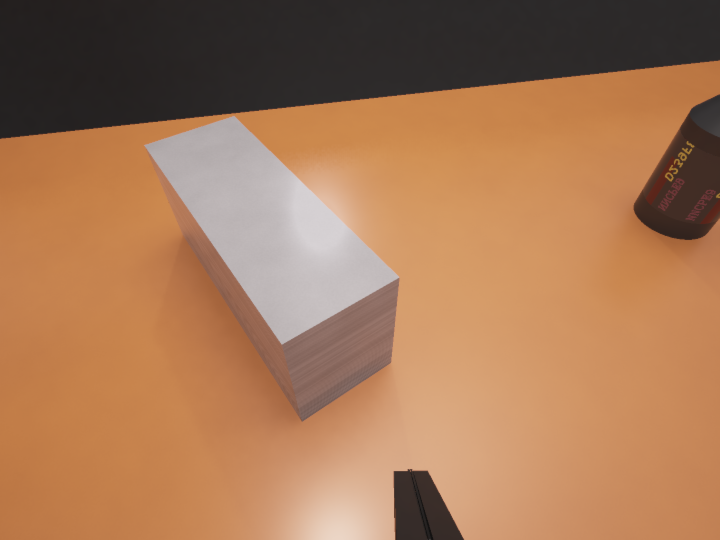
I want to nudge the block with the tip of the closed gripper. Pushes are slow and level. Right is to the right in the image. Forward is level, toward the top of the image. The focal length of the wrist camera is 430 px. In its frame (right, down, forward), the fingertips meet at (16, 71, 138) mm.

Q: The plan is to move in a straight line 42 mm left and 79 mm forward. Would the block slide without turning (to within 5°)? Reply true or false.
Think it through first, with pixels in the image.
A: The push goes from (410, 491) to (301, 298).
In the image, it goes mostly up.
The center of mass is at (264, 250). Projected to the push's height, it's at (256, 218).
The push's line passes through the center of mass.
Pushing up, through the center of mass, slides it with almost no turn.
Answer: true

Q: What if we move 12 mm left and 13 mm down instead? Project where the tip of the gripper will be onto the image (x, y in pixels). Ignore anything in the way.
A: (371, 502)

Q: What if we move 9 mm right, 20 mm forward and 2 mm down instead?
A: (430, 433)

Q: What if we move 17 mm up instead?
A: (415, 475)

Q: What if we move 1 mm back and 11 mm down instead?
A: (407, 505)
